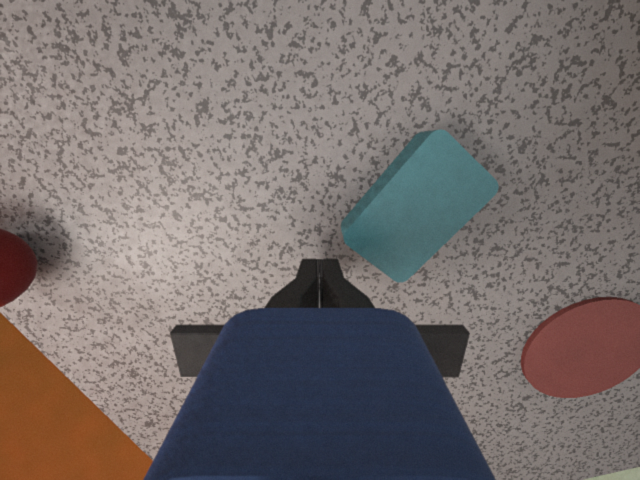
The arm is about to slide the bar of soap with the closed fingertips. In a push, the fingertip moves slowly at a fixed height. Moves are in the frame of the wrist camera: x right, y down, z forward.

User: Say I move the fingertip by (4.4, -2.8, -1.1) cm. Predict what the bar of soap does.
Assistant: It slides along with almost no turn.

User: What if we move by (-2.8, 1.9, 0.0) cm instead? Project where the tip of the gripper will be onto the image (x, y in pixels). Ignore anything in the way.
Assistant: (276, 301)

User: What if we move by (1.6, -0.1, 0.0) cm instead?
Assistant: (345, 272)

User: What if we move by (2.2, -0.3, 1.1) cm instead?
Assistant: (351, 266)

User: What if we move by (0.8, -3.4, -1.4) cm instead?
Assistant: (334, 220)
